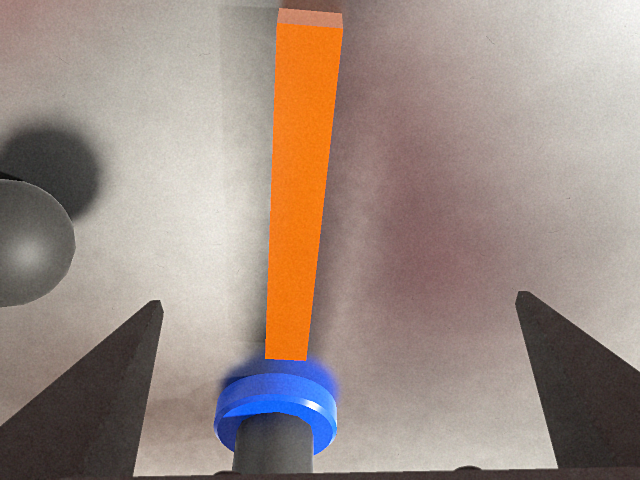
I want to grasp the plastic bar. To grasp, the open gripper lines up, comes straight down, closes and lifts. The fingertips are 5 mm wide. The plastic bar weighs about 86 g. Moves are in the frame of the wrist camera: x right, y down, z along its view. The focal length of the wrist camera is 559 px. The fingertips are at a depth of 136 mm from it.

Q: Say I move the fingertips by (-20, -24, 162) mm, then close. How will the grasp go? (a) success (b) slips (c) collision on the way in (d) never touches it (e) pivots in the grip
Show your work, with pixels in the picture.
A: Open fingertips: (210, 225) and (371, 221)
Their height above the table: 6 mm
Way in: clear.
The fingers overlap it by 12 mm from their tips.
Width at the pads: 26 mm
Once gripped, the pads press on it about 5° from head-on.
Weight: about 86 g
Center of mass: (295, 221), 3 mm horizontally from the middle of where it's gripped
The pads can hold that.
Answer: a
